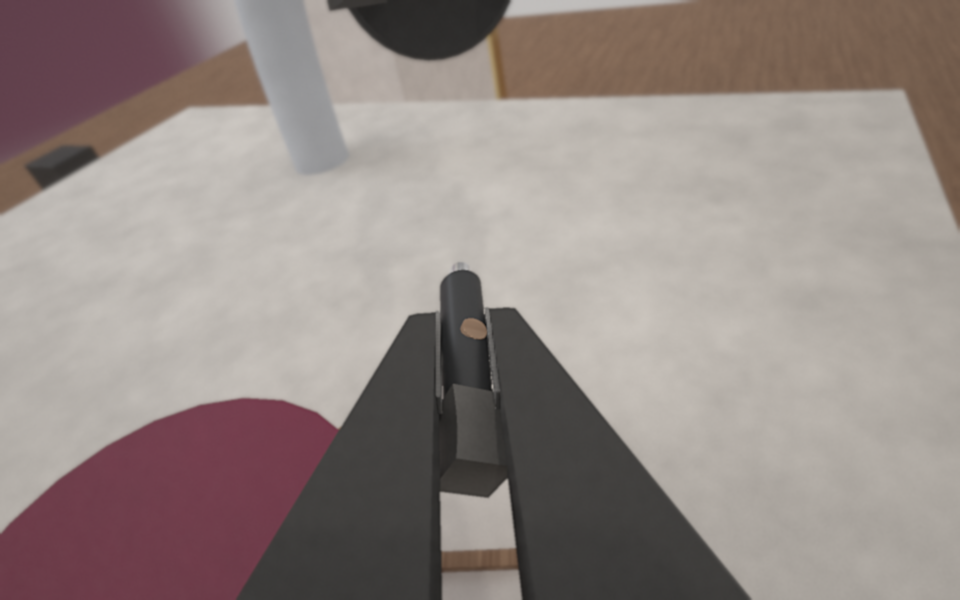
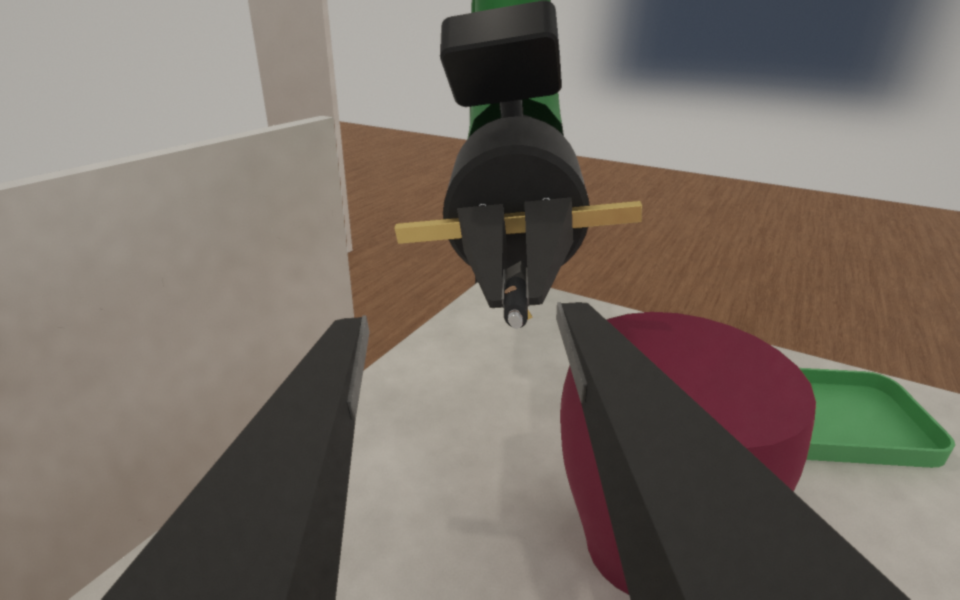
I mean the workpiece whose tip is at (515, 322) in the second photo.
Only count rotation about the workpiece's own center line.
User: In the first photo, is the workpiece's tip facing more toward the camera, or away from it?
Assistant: Away

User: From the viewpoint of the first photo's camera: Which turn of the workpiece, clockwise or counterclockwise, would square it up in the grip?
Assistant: Counterclockwise

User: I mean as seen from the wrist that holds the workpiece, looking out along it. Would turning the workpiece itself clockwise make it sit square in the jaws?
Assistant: No
